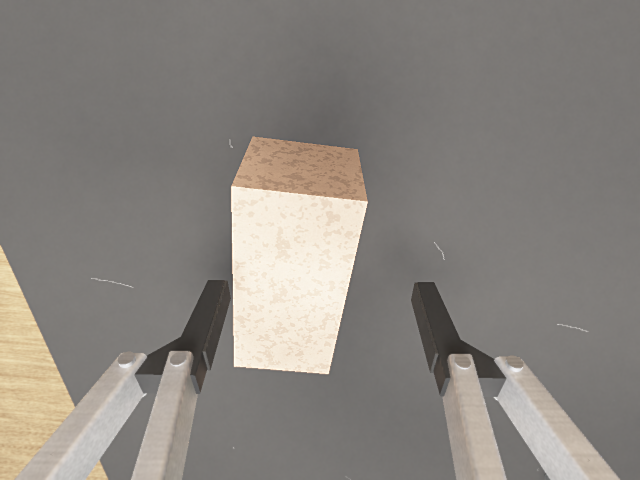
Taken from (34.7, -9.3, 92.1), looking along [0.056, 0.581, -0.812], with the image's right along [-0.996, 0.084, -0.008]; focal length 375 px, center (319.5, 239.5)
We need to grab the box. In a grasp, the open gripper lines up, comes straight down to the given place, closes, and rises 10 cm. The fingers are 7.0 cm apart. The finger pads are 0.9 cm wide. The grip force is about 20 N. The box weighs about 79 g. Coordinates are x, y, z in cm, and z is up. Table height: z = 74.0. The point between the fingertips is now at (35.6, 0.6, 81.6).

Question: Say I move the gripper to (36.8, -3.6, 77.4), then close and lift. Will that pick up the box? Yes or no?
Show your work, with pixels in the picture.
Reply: Open fingertips: (200, 145) and (371, 147)
Their height above the table: 3.4 cm
Way in: clear.
Between the pads: nothing. They close 0.4 cm to the side of it.
Answer: No
